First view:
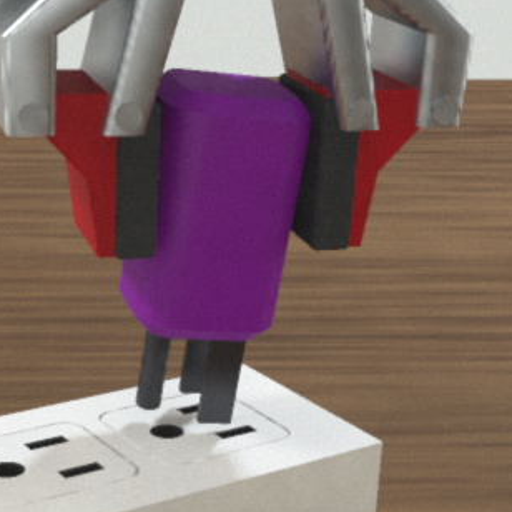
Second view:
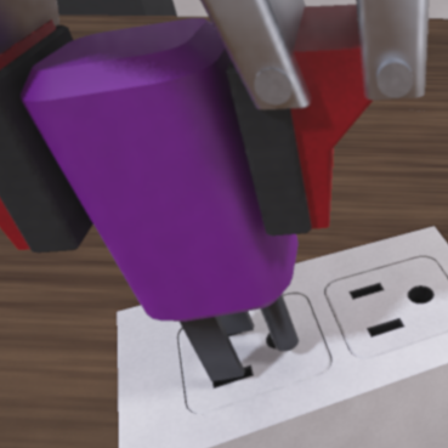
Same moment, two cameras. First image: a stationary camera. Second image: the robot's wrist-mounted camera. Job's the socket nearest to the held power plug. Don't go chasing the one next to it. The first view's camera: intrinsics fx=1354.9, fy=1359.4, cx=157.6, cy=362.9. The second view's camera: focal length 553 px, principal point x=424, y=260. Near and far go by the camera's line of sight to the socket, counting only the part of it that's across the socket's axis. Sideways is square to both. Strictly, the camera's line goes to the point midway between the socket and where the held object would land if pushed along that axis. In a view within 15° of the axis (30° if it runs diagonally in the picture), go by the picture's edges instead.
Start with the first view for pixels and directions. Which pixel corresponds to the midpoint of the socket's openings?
x=193, y=425
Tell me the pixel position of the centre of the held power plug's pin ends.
x=177, y=406
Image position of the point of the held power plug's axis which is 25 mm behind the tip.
x=198, y=281
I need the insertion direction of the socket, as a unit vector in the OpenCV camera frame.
[-0.03, 0.93, 0.37]
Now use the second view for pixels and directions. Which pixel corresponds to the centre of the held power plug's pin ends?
x=259, y=349
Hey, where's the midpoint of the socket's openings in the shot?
x=252, y=346
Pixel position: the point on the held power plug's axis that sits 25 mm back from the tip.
x=216, y=250
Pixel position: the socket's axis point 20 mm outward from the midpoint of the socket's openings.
x=230, y=275
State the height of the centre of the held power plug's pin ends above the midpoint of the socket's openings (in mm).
2.5
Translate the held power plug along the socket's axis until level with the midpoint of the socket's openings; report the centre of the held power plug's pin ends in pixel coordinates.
x=261, y=357
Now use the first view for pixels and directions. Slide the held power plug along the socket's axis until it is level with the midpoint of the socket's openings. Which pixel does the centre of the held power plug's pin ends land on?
x=177, y=419
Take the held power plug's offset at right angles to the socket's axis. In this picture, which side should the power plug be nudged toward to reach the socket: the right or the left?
It should be nudged toward the right.
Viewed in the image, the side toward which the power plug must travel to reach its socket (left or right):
Right
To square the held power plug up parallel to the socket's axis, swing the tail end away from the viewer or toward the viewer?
Away
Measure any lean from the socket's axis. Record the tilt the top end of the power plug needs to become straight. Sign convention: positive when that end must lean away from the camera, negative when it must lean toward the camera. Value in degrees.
2°
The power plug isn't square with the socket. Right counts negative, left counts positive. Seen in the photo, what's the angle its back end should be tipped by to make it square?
7°
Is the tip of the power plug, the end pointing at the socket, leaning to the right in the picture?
No
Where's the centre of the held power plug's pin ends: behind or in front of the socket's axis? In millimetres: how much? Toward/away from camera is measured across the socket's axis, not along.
2.4 mm behind
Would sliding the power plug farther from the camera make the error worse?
Yes
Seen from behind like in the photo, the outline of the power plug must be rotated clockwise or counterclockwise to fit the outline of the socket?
counterclockwise
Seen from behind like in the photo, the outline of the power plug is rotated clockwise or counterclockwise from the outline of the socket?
clockwise
